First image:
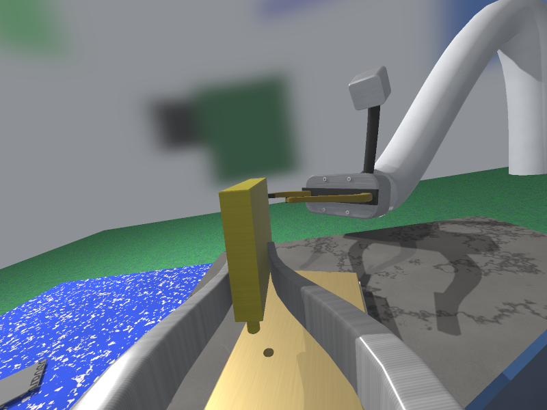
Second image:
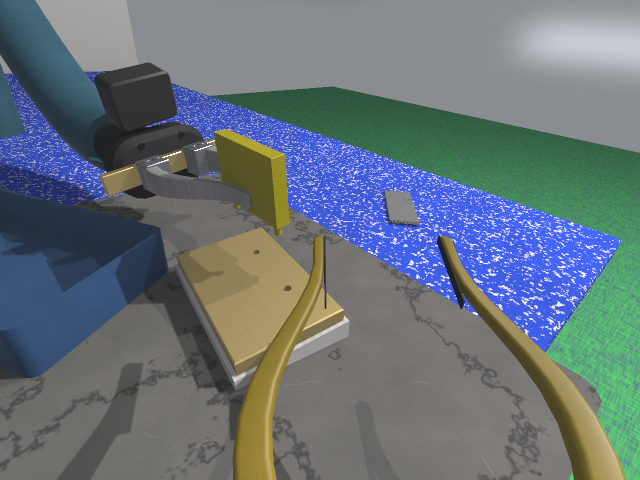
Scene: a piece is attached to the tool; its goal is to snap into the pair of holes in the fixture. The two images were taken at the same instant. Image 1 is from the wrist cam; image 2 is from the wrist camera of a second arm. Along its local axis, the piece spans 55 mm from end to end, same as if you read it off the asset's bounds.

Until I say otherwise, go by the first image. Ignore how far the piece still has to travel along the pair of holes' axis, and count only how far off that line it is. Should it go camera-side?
No.

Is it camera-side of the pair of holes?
Yes.

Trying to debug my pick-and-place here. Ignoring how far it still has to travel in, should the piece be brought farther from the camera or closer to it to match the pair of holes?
Farther

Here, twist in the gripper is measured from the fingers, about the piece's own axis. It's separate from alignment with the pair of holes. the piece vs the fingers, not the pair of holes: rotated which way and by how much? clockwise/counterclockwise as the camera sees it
clockwise, 9°

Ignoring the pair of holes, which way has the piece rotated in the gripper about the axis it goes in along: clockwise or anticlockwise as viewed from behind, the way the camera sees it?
clockwise

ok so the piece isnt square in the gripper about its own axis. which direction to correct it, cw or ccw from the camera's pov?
ccw

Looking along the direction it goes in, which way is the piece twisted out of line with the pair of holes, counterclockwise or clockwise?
It's twisted 10° counterclockwise out of line.

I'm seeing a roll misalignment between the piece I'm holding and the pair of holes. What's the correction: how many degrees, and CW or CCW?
10° CW

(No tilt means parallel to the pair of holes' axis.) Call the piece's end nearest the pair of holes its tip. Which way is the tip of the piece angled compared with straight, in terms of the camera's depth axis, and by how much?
Toward the camera, 2°

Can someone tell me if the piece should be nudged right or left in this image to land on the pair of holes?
It should be nudged right.

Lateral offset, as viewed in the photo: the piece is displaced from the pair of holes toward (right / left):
Left
